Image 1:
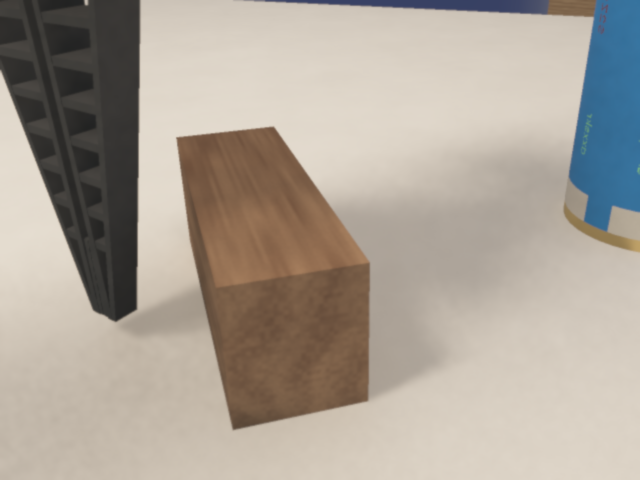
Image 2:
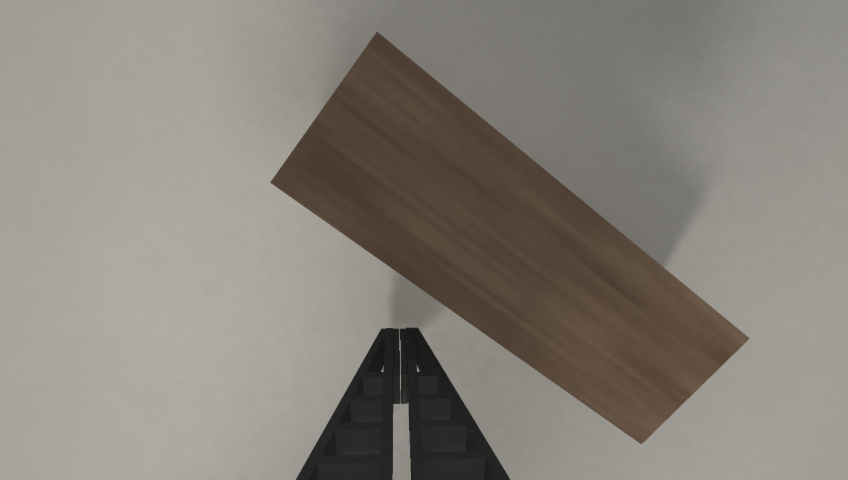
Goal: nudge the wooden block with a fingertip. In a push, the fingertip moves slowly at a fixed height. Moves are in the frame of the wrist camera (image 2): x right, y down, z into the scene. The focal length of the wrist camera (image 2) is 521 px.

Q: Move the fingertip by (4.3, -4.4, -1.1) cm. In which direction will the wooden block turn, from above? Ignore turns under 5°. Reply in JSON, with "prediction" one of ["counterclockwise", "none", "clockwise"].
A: {"prediction": "counterclockwise"}

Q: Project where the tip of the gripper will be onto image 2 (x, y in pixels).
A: (546, 197)
